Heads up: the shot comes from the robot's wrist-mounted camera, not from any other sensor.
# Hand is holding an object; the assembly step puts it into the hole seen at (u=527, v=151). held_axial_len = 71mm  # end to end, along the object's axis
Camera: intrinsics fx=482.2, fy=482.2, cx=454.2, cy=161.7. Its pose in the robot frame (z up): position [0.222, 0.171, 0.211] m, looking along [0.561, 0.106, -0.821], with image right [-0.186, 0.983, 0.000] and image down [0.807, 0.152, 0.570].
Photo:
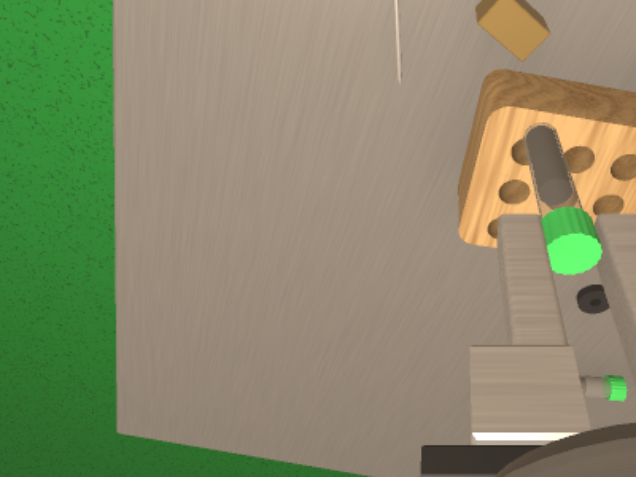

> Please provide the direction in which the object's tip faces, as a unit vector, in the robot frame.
[0.00, 0.00, -1.00]

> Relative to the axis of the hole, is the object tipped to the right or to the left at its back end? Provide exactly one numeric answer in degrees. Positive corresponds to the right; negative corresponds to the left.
0

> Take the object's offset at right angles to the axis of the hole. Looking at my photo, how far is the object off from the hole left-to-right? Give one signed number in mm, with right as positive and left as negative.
+7 mm

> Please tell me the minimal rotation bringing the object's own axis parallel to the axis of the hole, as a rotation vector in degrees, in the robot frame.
[0, 0, 0]

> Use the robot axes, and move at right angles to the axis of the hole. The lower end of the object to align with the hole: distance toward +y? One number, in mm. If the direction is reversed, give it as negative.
-1

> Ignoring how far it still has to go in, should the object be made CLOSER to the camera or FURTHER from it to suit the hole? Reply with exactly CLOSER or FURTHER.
FURTHER

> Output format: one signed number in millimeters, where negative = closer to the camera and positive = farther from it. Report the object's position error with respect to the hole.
-12

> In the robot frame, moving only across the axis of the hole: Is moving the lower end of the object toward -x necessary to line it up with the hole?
No
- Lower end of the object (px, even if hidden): (539, 135)
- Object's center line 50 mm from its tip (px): (560, 210)
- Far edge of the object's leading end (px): (542, 148)
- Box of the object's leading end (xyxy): [524, 122, 555, 148]
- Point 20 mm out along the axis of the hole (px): (533, 177)
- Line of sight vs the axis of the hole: 35 deg
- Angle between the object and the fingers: 0 deg
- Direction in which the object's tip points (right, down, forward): [0.00, -0.57, 0.82]
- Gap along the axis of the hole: 7 mm
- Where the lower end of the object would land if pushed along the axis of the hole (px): (537, 127)
